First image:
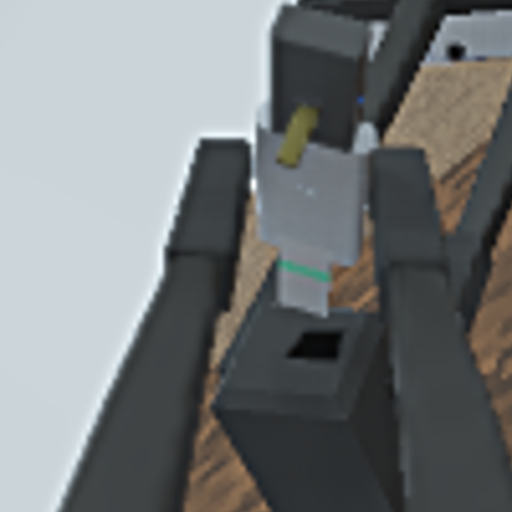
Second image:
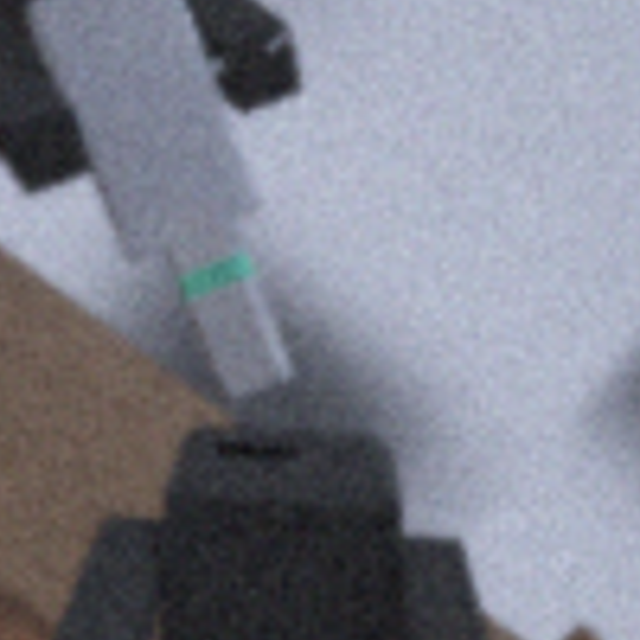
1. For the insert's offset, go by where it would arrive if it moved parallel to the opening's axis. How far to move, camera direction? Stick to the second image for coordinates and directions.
3.1 mm away from the camera.
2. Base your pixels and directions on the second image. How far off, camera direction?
3.1 mm too close to the camera.
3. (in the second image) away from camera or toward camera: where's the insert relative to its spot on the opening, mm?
toward camera, 3.1 mm
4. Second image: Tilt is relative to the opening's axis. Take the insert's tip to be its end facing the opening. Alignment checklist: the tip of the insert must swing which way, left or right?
left
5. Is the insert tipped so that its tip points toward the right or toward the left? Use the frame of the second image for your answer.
Its tip points toward the right.
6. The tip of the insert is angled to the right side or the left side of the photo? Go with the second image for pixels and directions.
It is angled to the right side.
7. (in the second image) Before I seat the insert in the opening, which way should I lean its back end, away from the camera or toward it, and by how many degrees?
Toward the camera, by 11 degrees.
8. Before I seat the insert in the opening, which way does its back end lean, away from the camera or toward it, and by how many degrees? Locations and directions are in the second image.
Away from the camera, by 11 degrees.
